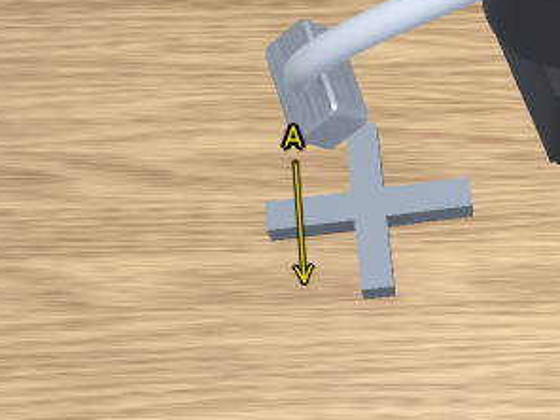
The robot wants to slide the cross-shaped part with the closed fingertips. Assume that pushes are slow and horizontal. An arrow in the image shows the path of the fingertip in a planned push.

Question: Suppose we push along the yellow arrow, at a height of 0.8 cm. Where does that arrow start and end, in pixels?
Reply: From (295, 162) to (304, 281)

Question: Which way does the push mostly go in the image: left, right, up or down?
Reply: down

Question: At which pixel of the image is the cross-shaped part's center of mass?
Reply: (370, 209)

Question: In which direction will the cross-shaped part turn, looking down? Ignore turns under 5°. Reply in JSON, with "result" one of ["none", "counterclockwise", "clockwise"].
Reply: {"result": "counterclockwise"}
